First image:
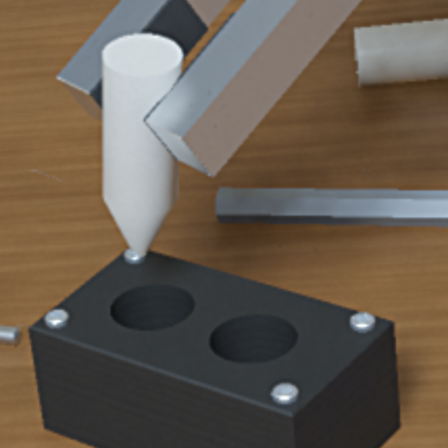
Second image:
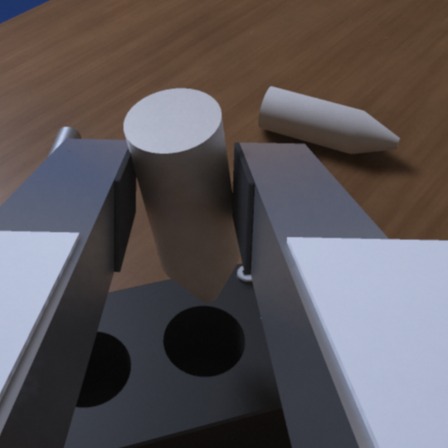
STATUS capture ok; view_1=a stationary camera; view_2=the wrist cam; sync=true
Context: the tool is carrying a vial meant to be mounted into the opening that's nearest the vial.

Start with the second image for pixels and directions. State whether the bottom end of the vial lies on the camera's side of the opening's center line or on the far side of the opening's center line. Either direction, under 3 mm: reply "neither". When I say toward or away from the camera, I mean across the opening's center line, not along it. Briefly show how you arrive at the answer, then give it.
The second image: lower end at (208, 295), opening at (204, 339)
The first image: lower end at (140, 247), opening at (152, 307)
Let g be the gap along the axis, d the offset away from the second image's camera, and s the offset to the right in the second image
s ≈ 0.7 mm
In the second image it looks 10.8 mm out along the axis: 0.55 g + 0.84 d = 10.8
In the first image it looks 15.3 mm out along the axis: 0.84 g - 0.29 d + 0.46 s = 15.3
Solving: g = 18.2 mm, d = 1.0 mm
=> neither
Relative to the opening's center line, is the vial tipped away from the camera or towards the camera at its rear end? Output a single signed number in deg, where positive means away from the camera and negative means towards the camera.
-2
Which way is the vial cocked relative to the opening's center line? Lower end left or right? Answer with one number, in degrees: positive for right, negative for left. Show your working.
Lower end at (208, 295)
50 mm back along its center line: (178, 149)
If it were straight, that would be at (214, 142)
The difference has a component of 35.8 px left
At about 5.02 px/mm, that's 35.8 / 5.02 = 7.1 mm
Its rear end leans asin(7.1 / 50) = 8° that way, so its lower end points right
=> +8
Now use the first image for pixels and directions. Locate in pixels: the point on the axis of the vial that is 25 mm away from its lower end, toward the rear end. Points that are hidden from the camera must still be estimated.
(140, 167)
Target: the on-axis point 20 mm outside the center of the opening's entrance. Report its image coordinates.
(144, 241)
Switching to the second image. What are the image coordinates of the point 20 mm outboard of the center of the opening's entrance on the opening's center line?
(205, 293)
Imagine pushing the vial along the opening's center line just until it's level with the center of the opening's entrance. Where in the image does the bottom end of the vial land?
(206, 336)
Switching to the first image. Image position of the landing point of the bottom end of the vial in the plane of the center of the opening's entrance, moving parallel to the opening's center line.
(147, 307)
